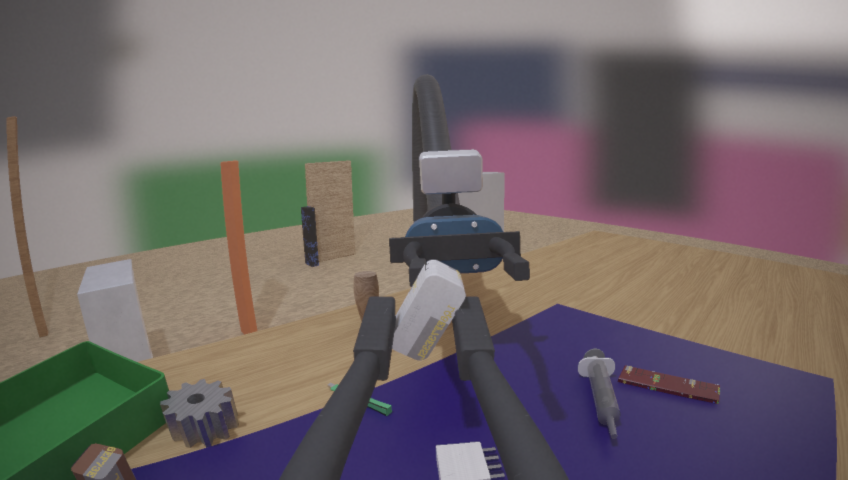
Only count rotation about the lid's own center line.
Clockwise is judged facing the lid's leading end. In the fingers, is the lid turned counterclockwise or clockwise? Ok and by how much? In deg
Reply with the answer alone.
28° counterclockwise

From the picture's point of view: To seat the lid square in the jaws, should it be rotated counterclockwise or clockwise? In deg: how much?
28° counterclockwise

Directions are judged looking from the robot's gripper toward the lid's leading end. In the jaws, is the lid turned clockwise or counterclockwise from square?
clockwise

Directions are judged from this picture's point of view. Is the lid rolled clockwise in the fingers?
yes
